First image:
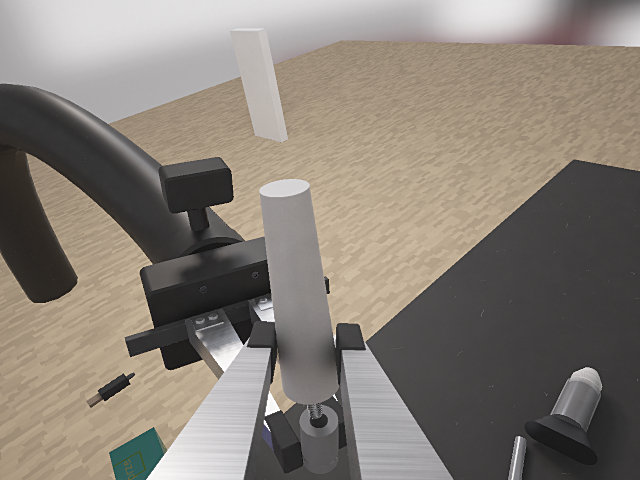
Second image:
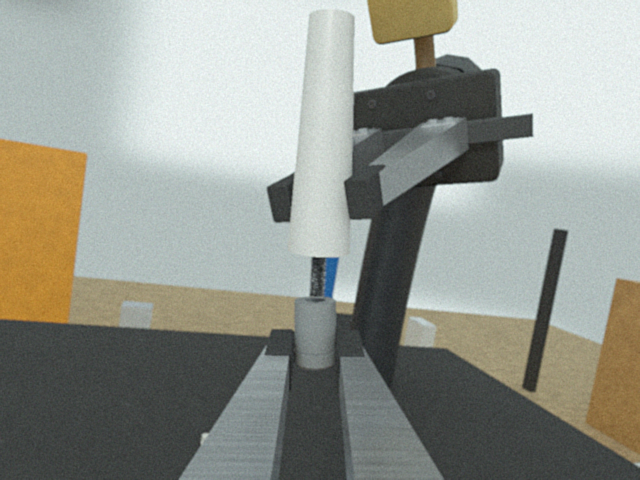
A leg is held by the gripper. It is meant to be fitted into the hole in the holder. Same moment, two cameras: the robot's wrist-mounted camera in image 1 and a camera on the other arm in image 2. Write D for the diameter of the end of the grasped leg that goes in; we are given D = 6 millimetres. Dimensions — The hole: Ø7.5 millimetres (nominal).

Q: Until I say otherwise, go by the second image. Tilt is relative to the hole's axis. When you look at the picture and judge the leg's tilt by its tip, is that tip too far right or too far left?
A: The tip is too far left.

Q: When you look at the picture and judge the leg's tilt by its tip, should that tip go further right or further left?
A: The tip should go further right.

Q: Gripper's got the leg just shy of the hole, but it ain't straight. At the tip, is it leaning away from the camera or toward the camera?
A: Away

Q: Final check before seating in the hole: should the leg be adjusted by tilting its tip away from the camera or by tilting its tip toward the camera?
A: It should be adjusted by tilting its tip 4° toward the camera.

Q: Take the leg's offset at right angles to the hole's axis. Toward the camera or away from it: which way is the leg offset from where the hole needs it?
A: Toward

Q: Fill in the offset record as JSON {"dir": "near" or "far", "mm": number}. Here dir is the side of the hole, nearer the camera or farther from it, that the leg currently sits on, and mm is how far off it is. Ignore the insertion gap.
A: {"dir": "near", "mm": 2.2}

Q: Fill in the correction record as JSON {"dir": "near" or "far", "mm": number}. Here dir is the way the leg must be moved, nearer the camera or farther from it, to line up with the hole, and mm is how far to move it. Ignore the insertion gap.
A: {"dir": "far", "mm": 2.2}
